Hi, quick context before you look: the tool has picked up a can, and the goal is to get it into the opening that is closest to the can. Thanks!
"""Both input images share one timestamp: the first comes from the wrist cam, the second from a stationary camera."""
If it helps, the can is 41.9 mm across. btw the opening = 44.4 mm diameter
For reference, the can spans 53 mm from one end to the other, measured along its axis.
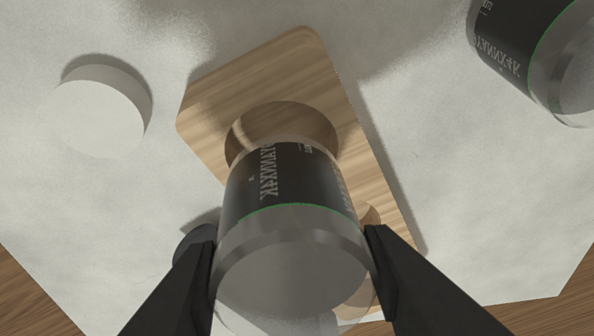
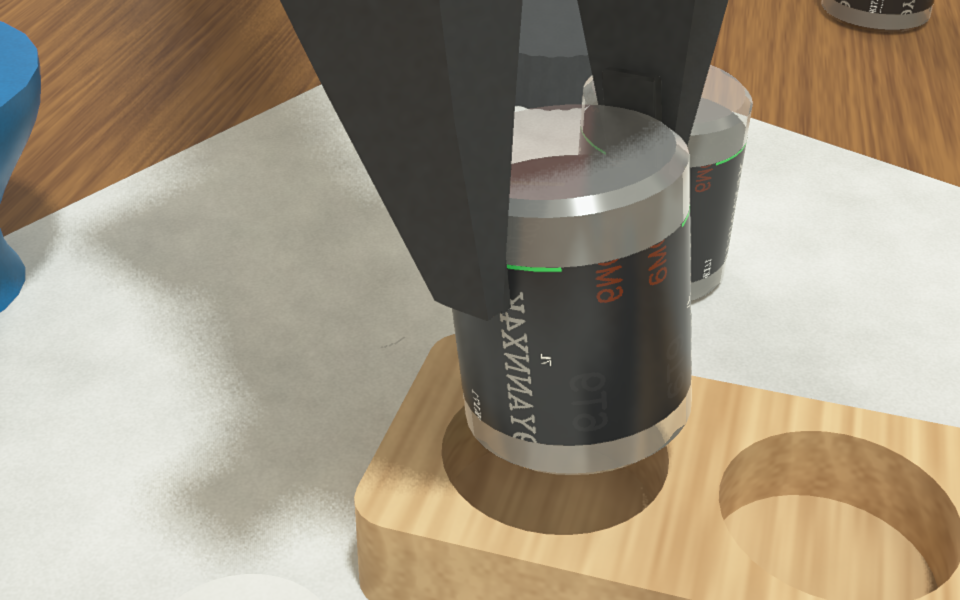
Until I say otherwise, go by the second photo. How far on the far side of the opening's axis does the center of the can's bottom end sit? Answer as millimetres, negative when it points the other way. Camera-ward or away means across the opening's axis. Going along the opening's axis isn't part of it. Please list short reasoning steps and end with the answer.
The second photo: leading end at [578, 410], opening at [554, 450]
The first photo: leading end at [284, 183], opening at [282, 151]
Let g be the gap along the axis, d the offset away from the second photo's camera, and s the offset to the right in the second photo
s ≈ 3.8 mm
In the second photo it looks 7.8 mm out along the axis: 0.73 g + 0.68 d - 0.01 s = 7.8
In the first photo it looks 11.7 mm out along the axis: 0.59 g - 0.44 d + 0.68 s = 11.7
Solving: g = 13.4 mm, d = -2.8 mm
So: -2.8

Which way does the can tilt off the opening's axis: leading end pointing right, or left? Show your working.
Leading end at [578, 410]
50 mm back along its center line: [561, 165]
If it were straight, that would be at [598, 177]
The difference has a component of 38.6 px left
At about 6.12 px/mm, that's 38.6 / 6.12 = 6.3 mm
Its rear end leans asin(6.3 / 50) = 7° that way, so its leading end points right
So: right

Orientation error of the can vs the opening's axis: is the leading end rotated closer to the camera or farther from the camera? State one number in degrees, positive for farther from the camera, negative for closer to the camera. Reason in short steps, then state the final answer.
If it were straight, the can would be seen about 49° from end-on
It's seen about 54° from end-on
Its rear end leans 54 - 49 = 5° farther from the camera, so its leading end points closer to the camera
So: -5

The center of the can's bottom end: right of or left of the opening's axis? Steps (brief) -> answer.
Leading end at [578, 410], opening at [554, 450]
Gap along the axis ≈ 13.4 mm
Pushed straight in, it lands at [573, 462]
Its miss has a component of 19.6 px right
Scale that way ≈ 5.16 px/mm
Offset = 19.6 / 5.16 = 3.8 mm
So: right
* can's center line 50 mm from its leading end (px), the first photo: [294, 290]
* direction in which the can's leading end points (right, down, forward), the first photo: [-0.08, -0.50, 0.86]
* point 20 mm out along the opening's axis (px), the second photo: [560, 371]
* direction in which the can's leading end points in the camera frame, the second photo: [0.10, 0.86, 0.51]
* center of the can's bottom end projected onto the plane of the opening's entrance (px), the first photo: [282, 161]
